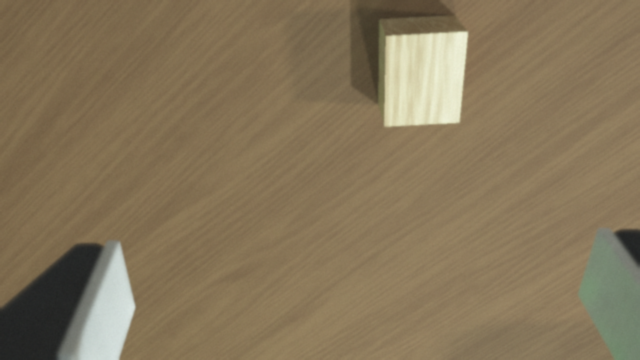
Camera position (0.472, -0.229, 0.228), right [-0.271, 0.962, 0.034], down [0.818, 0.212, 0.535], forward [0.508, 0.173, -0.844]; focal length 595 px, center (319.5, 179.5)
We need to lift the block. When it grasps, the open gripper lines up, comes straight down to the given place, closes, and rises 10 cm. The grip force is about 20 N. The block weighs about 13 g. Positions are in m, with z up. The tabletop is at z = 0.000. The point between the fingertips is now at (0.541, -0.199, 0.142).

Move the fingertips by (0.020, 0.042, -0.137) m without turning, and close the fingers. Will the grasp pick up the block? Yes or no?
Yes

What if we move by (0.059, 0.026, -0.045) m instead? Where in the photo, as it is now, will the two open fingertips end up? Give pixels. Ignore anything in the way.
(226, 332) and (504, 323)

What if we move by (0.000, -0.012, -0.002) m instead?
(65, 253) and (525, 241)

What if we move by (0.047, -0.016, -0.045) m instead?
(91, 279) and (393, 271)
